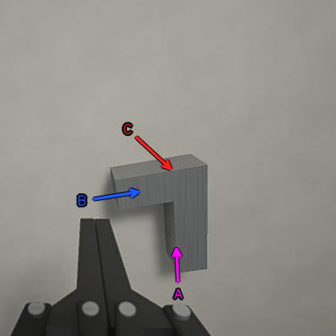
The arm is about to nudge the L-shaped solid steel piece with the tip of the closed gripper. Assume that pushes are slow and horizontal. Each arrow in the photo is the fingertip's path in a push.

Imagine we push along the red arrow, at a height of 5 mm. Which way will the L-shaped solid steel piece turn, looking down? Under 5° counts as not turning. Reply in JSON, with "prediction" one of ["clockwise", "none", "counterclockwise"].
{"prediction": "clockwise"}
